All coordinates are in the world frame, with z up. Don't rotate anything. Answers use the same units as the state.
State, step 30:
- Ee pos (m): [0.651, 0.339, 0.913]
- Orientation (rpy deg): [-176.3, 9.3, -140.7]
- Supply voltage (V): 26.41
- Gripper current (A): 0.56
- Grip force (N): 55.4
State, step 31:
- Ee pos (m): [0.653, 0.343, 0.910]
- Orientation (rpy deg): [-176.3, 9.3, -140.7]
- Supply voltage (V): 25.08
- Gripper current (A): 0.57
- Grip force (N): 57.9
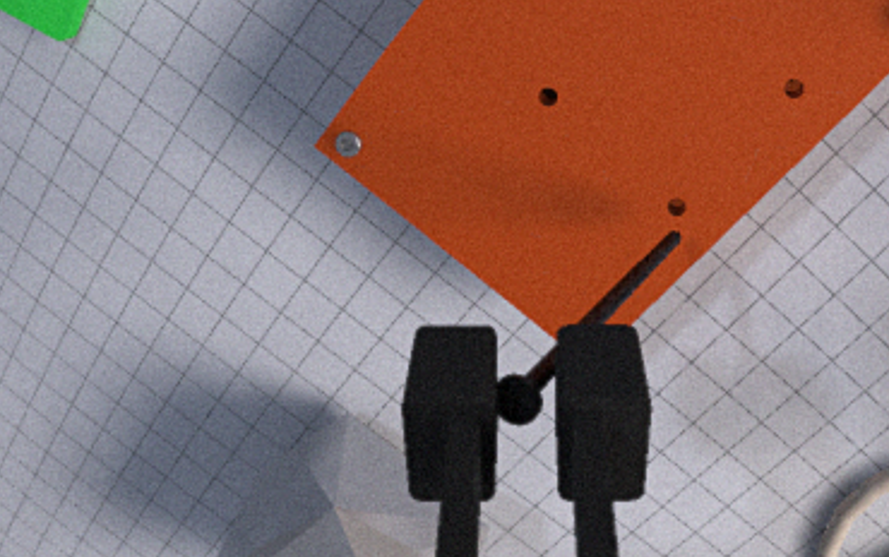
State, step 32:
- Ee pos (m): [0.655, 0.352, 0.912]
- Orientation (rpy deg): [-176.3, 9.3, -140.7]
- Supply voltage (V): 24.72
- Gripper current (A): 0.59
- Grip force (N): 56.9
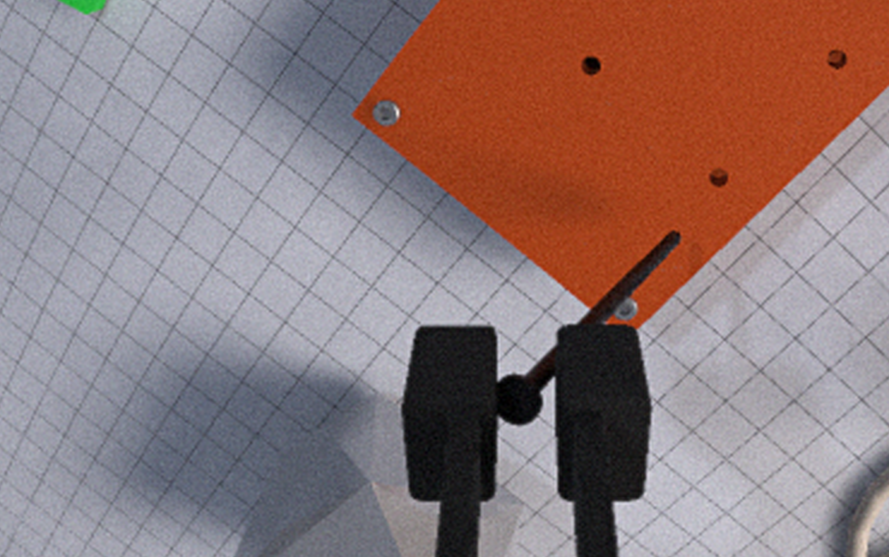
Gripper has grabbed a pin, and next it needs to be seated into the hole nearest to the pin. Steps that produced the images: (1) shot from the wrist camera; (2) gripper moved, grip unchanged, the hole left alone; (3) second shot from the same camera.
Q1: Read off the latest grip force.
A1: 56.9 N
